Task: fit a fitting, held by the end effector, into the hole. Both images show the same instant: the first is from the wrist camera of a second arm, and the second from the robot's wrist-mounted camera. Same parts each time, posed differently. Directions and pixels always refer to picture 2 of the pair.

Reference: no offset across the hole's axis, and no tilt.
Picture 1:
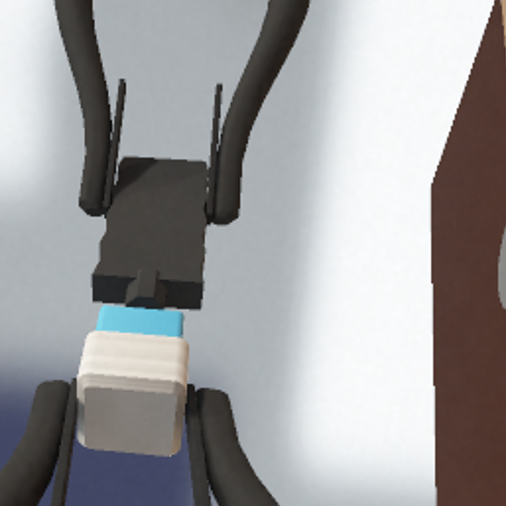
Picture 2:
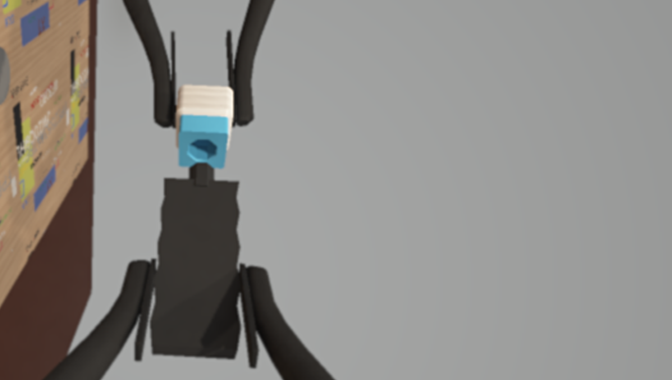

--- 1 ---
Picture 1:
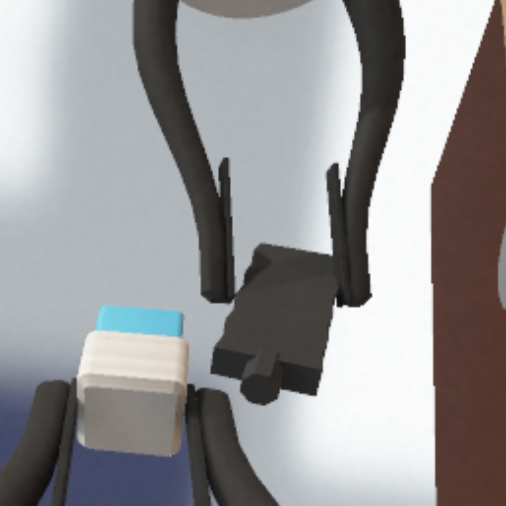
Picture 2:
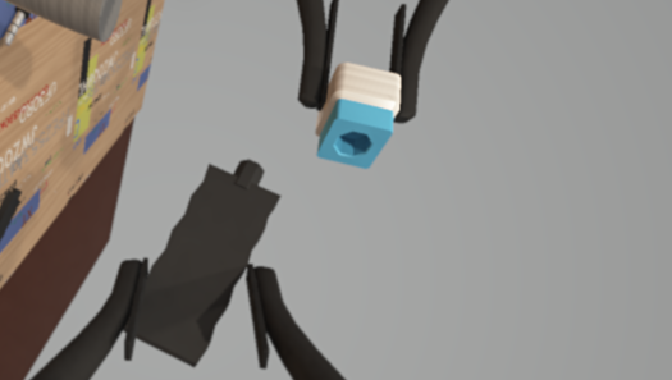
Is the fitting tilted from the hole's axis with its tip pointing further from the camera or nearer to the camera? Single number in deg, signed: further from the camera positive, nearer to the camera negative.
-4
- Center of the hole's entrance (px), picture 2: [352, 144]
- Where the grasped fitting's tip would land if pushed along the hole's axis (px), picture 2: [254, 157]
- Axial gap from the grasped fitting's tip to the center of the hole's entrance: 4.9 mm

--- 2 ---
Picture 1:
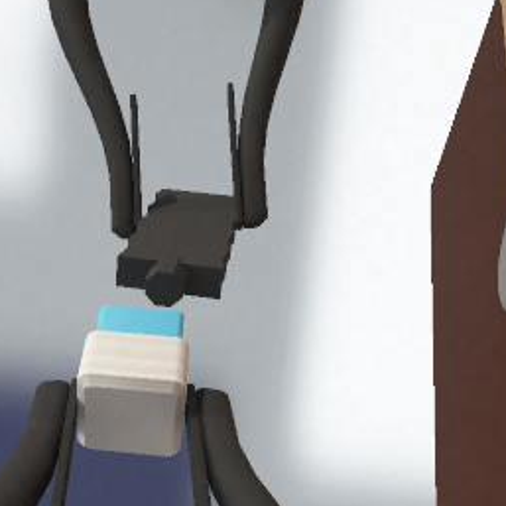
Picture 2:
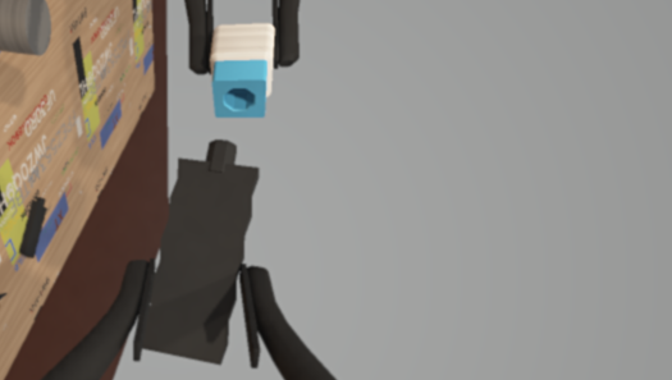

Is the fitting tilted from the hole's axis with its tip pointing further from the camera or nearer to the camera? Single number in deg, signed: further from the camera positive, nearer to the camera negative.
-13
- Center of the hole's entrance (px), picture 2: [239, 100]
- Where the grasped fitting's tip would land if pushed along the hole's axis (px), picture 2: [228, 99]
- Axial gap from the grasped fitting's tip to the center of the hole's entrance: 18.6 mm

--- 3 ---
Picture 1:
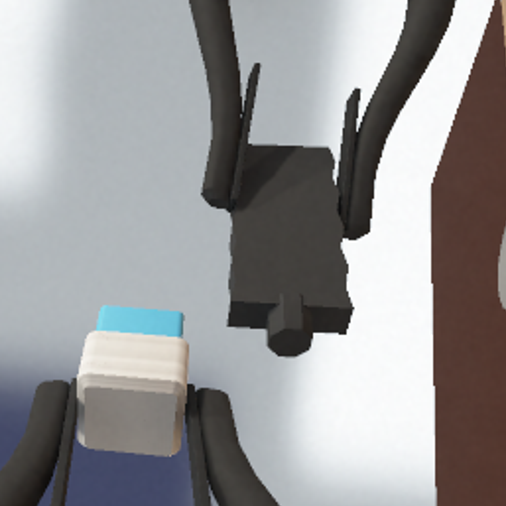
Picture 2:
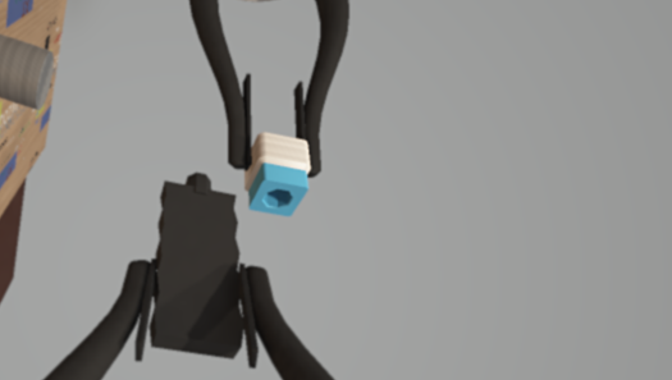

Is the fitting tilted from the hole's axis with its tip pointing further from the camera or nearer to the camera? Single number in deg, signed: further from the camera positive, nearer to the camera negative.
7
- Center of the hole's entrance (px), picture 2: [277, 199]
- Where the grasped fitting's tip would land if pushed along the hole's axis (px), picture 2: [198, 180]
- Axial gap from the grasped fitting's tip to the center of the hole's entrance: 0.7 mm
